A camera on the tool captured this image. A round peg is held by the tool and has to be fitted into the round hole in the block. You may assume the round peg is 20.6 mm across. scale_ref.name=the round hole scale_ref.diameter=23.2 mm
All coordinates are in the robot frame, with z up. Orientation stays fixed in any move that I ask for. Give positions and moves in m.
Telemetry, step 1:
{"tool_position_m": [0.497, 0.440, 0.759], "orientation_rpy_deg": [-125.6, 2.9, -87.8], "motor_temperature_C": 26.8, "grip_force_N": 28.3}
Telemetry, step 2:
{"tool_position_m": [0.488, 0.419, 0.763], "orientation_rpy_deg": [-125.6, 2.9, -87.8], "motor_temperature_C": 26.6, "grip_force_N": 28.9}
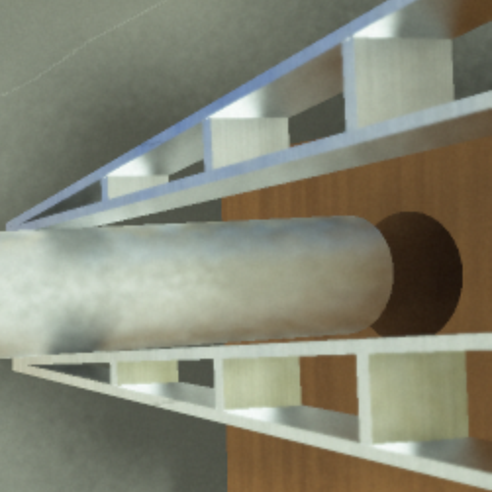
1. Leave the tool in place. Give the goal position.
[0.488, 0.419, 0.763]
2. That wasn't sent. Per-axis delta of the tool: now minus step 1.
[-0.009, -0.021, 0.004]
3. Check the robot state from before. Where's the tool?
[0.488, 0.419, 0.763]
